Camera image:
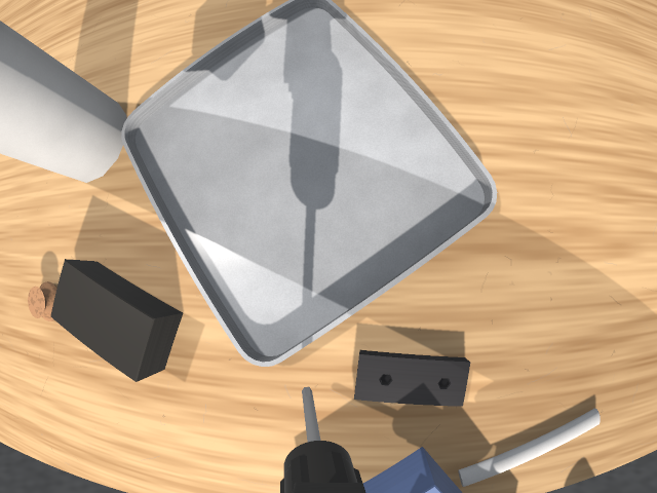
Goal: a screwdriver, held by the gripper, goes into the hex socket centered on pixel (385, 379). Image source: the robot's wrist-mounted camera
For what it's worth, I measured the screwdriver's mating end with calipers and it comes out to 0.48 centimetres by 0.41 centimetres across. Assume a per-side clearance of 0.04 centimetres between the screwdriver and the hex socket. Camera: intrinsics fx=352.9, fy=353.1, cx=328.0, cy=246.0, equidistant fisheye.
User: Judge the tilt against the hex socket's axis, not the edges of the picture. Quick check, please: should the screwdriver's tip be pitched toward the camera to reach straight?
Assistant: No

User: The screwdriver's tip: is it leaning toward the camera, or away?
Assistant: toward

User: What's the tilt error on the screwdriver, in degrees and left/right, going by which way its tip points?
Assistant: 13° left

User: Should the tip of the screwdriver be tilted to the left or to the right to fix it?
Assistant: The tip should be tilted to the right.

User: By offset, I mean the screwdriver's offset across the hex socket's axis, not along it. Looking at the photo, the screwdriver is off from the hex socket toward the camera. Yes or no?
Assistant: No

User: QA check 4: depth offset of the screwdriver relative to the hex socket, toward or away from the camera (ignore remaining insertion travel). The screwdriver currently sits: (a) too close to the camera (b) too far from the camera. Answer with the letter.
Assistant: b

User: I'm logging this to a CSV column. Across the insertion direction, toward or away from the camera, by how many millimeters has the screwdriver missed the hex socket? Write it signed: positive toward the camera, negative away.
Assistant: -7

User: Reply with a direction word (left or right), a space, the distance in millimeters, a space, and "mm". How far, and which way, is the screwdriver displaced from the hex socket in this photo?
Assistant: left 36 mm

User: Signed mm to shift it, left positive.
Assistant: -36 mm
